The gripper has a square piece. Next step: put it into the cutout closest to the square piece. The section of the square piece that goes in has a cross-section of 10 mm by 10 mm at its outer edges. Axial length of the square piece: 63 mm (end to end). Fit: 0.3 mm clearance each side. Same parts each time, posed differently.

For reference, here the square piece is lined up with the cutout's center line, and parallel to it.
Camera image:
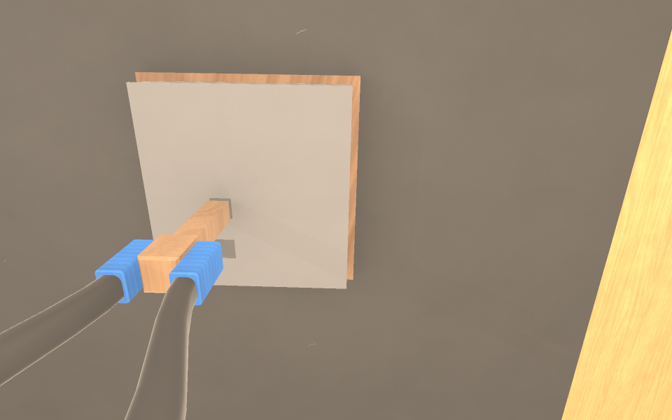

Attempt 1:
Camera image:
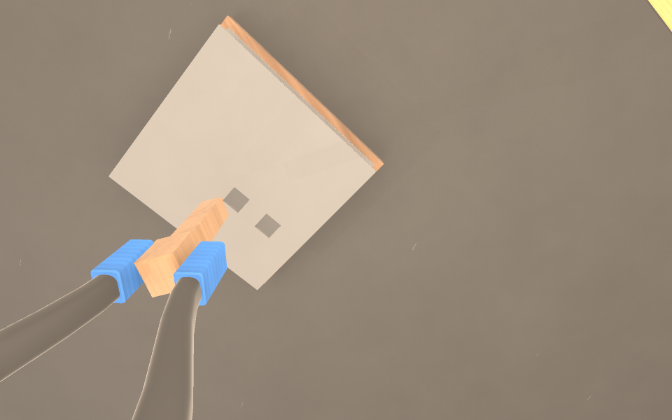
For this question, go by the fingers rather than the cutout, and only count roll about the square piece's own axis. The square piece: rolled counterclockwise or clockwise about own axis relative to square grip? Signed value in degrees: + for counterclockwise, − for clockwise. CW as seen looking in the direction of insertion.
16

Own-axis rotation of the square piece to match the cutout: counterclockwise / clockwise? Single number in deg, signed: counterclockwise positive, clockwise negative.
32

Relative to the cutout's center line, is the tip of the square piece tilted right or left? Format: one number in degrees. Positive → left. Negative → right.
2

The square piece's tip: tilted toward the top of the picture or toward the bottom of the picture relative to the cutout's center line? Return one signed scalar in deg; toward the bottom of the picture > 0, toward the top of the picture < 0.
-1

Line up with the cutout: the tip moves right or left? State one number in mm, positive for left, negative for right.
-4

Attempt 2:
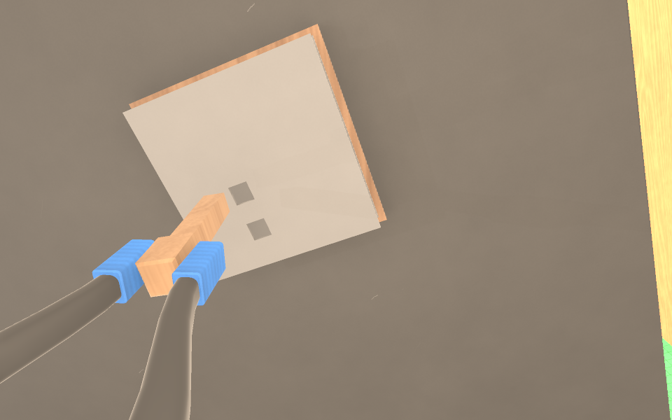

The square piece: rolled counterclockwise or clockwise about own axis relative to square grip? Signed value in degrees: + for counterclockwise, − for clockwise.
10

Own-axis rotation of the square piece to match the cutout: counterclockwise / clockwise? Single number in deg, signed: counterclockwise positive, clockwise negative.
11

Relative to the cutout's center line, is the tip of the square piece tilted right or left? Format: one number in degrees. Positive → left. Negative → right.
1

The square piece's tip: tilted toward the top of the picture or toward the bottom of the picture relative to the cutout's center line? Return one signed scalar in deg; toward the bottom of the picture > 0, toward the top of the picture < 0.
-3

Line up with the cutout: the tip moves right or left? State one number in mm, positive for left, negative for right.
-7

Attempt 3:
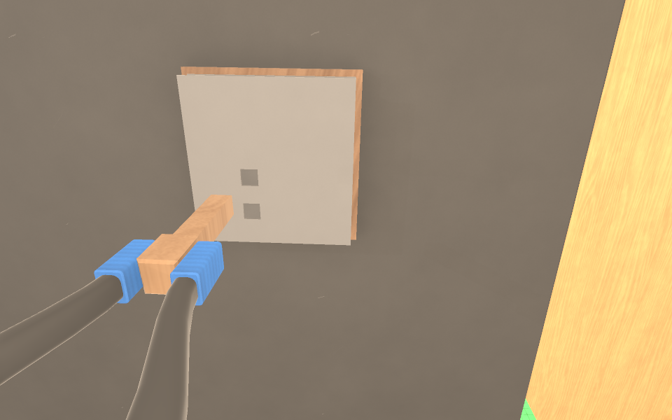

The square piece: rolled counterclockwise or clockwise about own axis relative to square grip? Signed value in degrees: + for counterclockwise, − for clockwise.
0

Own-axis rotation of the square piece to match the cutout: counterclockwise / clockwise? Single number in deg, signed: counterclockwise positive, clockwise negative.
0

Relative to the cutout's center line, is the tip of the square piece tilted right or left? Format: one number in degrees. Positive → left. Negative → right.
-1

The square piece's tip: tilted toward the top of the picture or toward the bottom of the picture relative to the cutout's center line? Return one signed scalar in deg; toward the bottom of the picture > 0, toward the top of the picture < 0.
-2

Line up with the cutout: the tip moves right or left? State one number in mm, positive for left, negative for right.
0
